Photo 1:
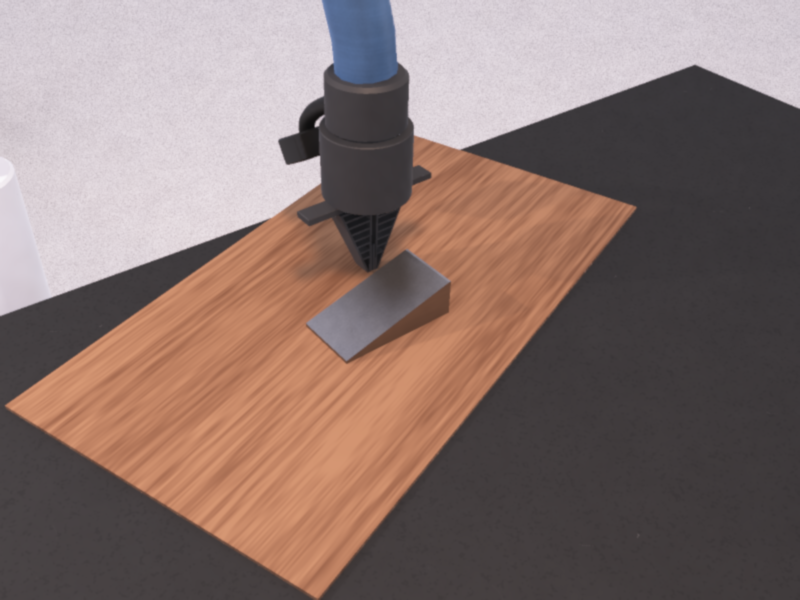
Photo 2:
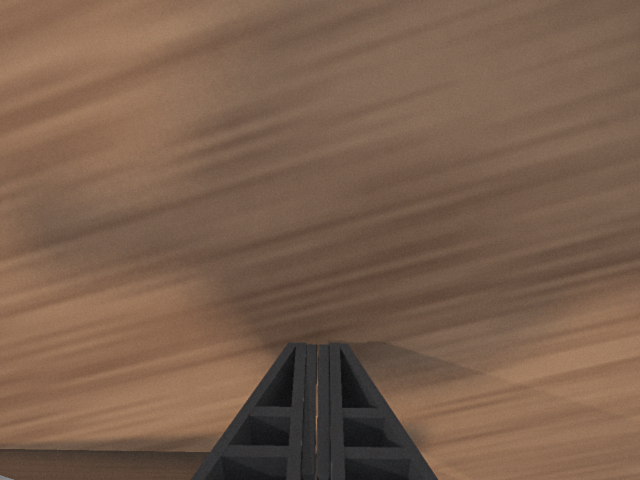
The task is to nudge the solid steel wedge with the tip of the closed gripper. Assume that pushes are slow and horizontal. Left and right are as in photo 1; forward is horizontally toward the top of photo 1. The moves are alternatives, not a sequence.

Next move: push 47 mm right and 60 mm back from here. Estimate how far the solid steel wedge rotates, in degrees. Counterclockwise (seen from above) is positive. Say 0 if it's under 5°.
-29

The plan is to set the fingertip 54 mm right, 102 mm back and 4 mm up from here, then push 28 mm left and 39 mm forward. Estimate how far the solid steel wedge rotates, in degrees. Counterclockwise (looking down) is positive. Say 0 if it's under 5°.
0

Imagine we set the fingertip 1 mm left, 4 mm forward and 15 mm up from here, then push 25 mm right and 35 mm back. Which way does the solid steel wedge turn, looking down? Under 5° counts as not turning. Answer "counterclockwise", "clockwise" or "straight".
clockwise

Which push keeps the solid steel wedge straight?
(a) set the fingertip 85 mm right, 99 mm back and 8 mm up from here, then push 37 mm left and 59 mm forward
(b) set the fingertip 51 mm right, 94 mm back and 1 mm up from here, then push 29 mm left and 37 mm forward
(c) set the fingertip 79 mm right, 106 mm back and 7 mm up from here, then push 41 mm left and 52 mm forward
(b)

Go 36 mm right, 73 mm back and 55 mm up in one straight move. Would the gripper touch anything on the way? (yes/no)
yes

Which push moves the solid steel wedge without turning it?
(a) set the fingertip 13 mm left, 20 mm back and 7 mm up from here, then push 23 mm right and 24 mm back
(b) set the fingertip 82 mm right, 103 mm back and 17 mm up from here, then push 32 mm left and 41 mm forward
(a)
